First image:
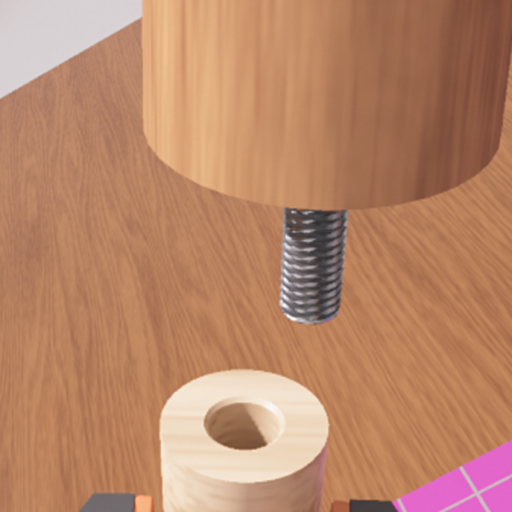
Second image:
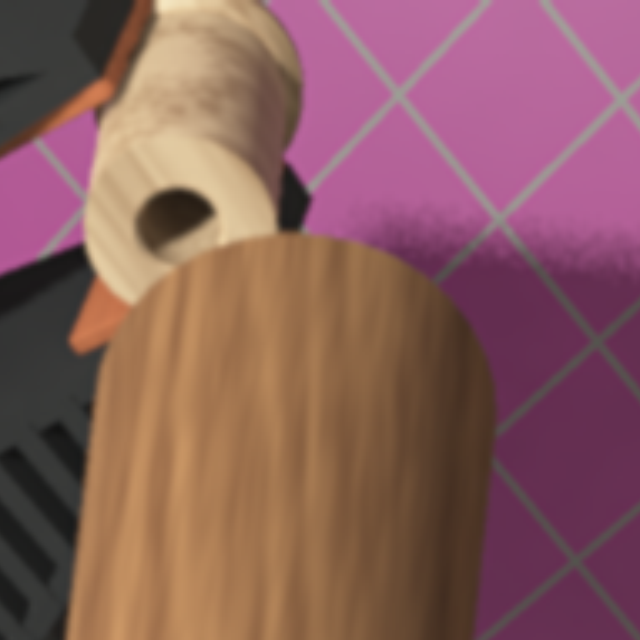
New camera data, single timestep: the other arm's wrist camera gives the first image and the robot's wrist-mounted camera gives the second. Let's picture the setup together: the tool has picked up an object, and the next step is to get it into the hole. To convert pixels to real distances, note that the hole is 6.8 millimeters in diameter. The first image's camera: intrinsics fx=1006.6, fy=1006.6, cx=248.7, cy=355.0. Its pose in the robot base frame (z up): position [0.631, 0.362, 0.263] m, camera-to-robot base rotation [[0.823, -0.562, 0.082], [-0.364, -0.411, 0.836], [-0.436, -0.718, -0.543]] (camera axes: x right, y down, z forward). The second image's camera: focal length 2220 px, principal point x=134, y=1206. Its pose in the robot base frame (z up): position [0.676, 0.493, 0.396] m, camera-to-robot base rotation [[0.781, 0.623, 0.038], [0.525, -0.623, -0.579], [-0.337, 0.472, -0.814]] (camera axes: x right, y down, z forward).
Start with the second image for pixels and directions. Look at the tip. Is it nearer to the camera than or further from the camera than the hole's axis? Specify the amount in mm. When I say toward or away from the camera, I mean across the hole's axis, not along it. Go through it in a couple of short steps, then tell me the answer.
The second image: tip at x=311, y=276, hole at x=179, y=230
The first image: tip at x=310, y=307, hole at x=244, y=422
Let g be the gap along the axis, d the offset away from the second image's camera, and s the offset to the right in the second image
s ≈ 11.0 mm
In the second image it looks 2.0 mm out along the axis: 0.5 g + 0.87 d - 0.05 s = 2.0
In the first image it looks 11.3 mm out along the axis: 0.75 g - 0.42 d + 0.52 s = 11.3
Solving: g = 6.9 mm, d = -1.0 mm
=> 1.0 mm nearer
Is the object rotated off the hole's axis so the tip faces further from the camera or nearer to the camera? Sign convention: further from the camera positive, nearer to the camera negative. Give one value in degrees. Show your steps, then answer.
If it were straight, the object would be seen about 31° from end-on
It's seen about 31° from end-on
Its back end leans 31 - 31 = 0°
=> 0
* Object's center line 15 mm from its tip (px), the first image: x=317, y=170
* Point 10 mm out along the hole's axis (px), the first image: x=246, y=337
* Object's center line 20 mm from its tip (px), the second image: x=294, y=423
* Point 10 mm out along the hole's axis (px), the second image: x=171, y=298
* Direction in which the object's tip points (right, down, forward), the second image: [0.11, -0.80, 0.59]
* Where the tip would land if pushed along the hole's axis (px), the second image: x=313, y=230
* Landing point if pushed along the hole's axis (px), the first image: x=306, y=363
